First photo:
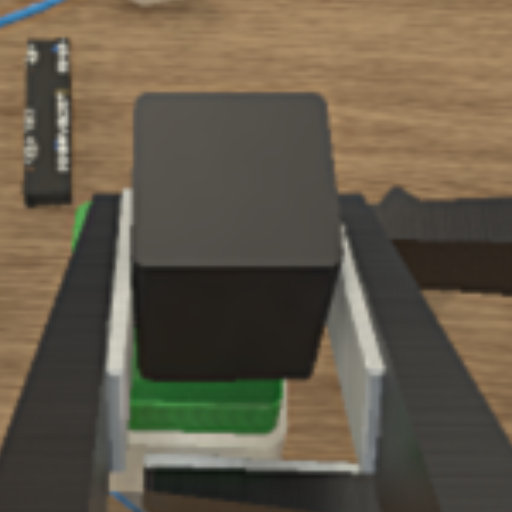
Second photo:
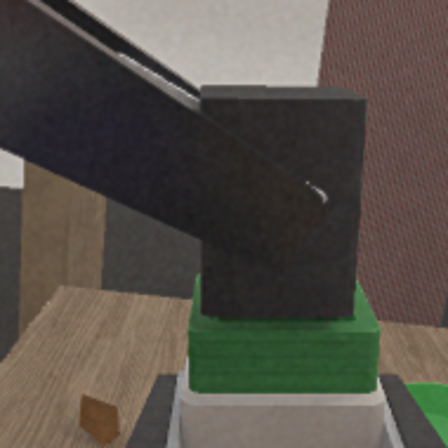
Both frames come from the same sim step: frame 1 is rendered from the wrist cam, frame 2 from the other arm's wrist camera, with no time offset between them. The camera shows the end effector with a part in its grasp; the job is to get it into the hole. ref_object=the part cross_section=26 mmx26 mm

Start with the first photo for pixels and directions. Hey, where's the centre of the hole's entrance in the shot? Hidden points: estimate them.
[173, 297]
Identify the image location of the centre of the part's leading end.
[223, 298]
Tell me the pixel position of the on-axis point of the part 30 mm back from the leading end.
[231, 196]
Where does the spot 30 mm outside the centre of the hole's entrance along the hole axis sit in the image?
[169, 201]
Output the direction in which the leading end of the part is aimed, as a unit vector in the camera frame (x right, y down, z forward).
[0.00, 0.65, 0.76]
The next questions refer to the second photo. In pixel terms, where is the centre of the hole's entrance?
[279, 297]
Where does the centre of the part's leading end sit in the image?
[272, 290]
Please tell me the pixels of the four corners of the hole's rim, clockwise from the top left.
[214, 276], [338, 276], [357, 322], [209, 322]
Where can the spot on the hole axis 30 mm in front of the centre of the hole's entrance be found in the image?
[282, 142]
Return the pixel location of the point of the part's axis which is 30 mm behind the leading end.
[276, 125]
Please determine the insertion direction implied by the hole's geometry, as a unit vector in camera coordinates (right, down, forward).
[0.00, 0.96, 0.28]
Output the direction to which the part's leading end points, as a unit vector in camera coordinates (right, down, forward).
[-0.01, 0.96, 0.29]
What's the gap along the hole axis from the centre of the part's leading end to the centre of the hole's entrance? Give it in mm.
4.2 mm
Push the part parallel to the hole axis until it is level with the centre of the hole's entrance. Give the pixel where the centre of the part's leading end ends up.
[271, 311]
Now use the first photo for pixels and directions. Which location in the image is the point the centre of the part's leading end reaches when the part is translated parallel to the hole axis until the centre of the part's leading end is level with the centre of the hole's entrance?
[222, 309]
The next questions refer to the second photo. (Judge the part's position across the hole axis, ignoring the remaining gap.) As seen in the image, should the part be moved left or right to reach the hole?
Right
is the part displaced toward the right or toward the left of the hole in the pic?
toward the left
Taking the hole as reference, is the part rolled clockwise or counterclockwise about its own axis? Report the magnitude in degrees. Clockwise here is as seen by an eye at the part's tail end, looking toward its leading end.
Counterclockwise, 2 deg
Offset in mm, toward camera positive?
7.9 mm
